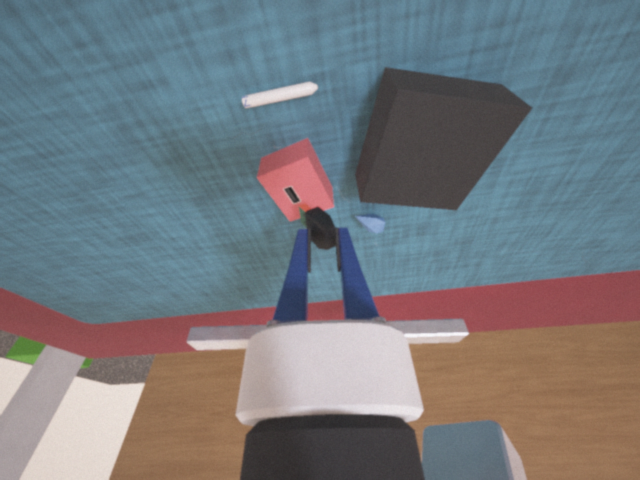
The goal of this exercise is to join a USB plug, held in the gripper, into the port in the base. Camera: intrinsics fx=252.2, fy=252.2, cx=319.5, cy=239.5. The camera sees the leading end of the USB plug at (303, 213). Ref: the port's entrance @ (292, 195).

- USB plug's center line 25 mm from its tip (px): (326, 234)
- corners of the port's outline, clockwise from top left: (283, 188), (291, 186), (301, 201), (293, 203)
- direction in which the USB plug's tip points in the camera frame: [-0.51, -0.50, 0.69]
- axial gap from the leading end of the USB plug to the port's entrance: 11.5 mm
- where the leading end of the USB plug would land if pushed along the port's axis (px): (303, 199)
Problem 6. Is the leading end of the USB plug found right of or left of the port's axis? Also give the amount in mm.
right, 6.7 mm
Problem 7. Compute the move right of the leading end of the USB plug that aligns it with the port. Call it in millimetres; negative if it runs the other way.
-6.7
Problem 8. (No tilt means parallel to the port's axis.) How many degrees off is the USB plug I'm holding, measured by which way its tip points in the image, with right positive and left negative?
-28.1°
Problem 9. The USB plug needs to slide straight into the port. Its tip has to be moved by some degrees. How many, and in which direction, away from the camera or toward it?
17.3 degrees, toward the camera.
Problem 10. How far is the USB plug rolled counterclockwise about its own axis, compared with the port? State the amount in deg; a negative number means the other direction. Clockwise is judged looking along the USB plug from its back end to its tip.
-21.5
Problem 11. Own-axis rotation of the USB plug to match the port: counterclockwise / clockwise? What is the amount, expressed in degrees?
counterclockwise, 21.5°
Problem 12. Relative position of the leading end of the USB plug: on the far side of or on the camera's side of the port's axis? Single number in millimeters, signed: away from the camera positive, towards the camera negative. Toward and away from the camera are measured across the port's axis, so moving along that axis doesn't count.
2.9
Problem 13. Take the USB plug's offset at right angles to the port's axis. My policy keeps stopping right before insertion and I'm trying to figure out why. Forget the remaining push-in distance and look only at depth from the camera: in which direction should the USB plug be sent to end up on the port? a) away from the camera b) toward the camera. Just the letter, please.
b
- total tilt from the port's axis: 32.6°
